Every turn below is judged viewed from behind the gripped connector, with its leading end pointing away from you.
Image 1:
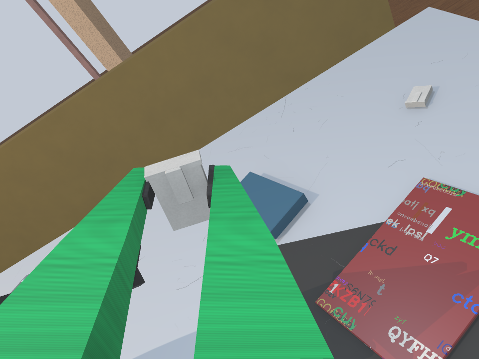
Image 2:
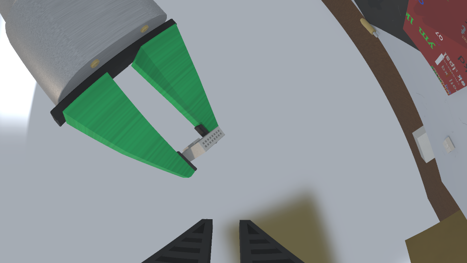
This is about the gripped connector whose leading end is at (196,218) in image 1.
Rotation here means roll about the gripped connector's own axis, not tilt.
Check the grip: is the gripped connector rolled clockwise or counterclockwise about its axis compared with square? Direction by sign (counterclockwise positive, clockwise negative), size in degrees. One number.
+12
